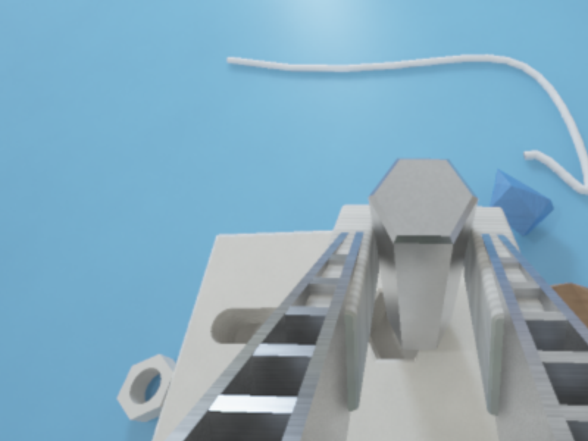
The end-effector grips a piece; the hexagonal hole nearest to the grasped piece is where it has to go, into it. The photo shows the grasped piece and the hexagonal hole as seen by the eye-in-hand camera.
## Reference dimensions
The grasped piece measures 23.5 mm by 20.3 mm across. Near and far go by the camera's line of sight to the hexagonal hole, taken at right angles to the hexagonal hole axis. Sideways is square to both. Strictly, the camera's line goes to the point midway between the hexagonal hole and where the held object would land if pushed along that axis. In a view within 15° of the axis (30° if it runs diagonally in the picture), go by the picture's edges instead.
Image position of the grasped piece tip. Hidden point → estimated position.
(419, 319)
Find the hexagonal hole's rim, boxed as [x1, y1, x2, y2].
[362, 290, 430, 359]
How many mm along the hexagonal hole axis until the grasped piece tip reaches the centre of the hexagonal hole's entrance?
3 mm
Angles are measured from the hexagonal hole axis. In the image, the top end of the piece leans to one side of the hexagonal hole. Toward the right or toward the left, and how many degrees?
Toward the right, 6°
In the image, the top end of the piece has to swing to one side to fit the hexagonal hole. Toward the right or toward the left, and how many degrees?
Toward the left, 6°
